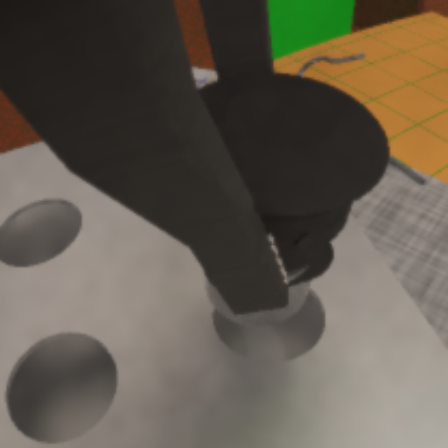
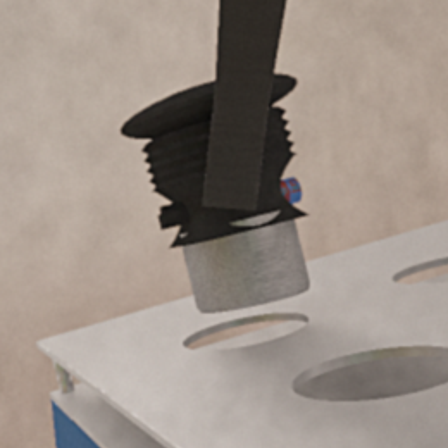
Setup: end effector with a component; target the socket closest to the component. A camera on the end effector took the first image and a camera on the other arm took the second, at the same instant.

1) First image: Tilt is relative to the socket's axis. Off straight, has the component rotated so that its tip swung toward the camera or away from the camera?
Away from the camera
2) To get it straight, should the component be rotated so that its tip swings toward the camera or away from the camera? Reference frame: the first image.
Toward the camera
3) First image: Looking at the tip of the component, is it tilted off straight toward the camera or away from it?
Away
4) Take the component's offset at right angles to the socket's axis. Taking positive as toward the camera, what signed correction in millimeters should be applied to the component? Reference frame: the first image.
+4 mm
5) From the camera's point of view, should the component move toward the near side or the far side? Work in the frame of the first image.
Toward the near side.
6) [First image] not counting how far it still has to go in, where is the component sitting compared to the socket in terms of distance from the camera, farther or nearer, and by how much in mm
farther, 4 mm
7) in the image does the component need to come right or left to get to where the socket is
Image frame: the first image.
right
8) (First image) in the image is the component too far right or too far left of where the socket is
too far left
